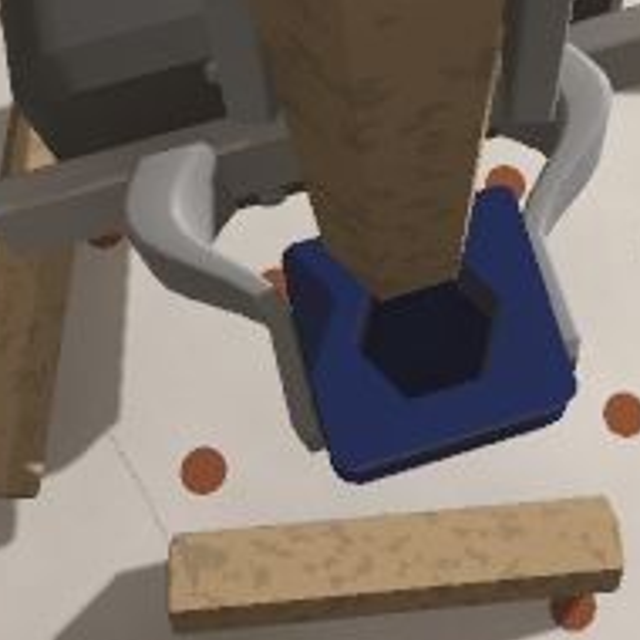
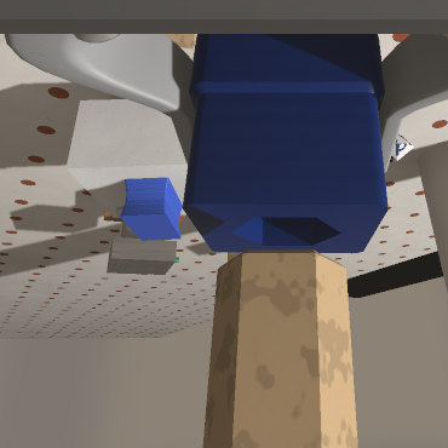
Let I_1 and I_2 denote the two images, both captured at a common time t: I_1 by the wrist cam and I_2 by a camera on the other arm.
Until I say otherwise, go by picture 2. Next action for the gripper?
Move the gripped peg 0.7 mm right and 10.7 mm away from the camera. Then push it straight in.
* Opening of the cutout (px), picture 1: (427, 321)
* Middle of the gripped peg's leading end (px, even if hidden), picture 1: (399, 226)
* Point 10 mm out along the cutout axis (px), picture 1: (428, 309)
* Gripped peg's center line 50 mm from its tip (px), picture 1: (392, 67)
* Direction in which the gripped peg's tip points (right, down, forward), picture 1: [-0.02, 0.35, 0.94]
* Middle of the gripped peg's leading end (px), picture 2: (281, 264)
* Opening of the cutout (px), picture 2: (286, 232)
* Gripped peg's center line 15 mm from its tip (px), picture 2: (280, 382)
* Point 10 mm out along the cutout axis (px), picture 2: (285, 291)
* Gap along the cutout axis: 8.0 mm
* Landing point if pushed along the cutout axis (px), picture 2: (282, 212)
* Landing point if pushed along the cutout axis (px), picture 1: (399, 240)
